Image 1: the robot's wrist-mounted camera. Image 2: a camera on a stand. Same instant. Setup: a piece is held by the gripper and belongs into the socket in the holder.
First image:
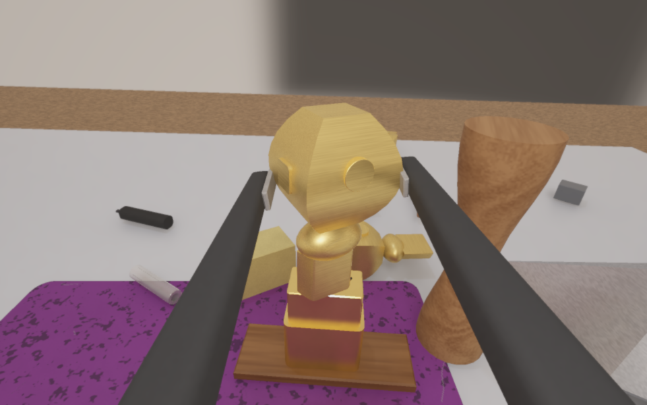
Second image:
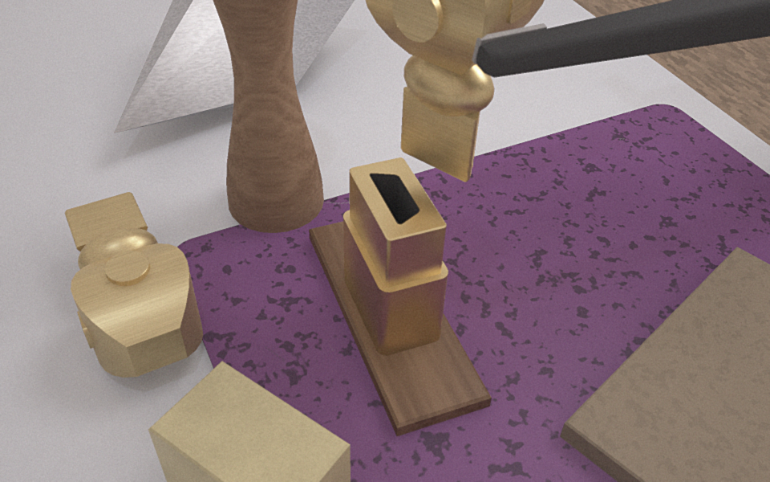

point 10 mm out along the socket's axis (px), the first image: (326, 264)
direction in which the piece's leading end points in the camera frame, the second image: [-0.03, 0.72, 0.69]
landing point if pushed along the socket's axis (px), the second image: (438, 183)
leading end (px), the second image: (440, 160)
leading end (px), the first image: (327, 288)
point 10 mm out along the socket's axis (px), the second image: (397, 167)
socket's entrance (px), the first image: (326, 281)
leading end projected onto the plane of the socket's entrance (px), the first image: (326, 304)
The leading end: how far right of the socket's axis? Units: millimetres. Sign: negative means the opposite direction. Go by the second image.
12.0
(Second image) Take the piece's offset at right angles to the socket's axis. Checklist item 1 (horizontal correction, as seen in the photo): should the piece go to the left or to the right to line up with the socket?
Left
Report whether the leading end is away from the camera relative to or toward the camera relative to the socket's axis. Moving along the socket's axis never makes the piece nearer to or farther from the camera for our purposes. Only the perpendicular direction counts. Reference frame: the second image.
away
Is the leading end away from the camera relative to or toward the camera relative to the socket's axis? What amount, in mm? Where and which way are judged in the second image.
6.7 mm away
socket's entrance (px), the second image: (396, 195)
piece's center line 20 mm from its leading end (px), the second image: (446, 100)
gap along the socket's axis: 8.5 mm
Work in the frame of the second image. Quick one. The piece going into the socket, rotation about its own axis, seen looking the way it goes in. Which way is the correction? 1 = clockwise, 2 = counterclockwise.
1
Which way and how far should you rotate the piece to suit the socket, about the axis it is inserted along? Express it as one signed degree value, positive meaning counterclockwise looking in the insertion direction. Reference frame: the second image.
-31.3°
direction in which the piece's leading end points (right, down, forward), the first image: [-0.03, 0.87, 0.49]
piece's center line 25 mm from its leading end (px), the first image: (329, 238)
